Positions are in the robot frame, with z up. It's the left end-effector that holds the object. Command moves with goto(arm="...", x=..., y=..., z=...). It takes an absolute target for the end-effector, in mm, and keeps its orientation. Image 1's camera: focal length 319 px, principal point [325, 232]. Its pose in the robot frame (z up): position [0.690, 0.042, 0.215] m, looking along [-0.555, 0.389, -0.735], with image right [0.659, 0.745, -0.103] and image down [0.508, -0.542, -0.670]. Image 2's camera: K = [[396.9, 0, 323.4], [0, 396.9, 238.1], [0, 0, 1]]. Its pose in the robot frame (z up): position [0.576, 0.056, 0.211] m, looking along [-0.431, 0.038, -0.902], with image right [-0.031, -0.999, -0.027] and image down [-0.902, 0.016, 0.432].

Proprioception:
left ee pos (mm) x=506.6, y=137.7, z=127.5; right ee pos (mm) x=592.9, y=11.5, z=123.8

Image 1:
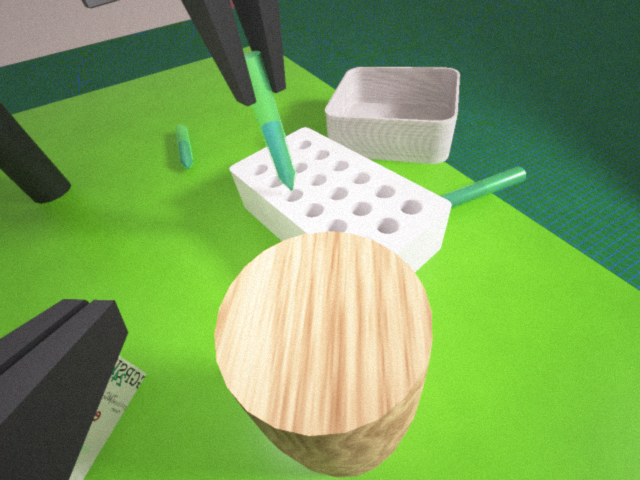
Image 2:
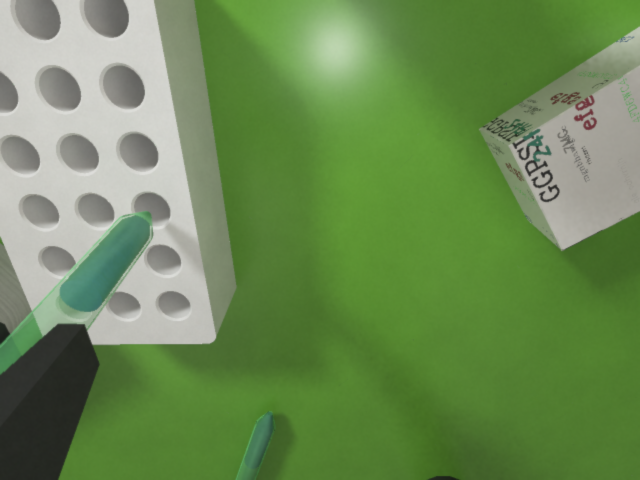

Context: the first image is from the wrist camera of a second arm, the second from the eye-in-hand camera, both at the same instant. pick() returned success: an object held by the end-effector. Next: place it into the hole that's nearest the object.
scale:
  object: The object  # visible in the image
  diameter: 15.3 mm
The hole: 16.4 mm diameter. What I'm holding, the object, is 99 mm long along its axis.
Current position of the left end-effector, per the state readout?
x=506.6, y=137.7, z=127.5
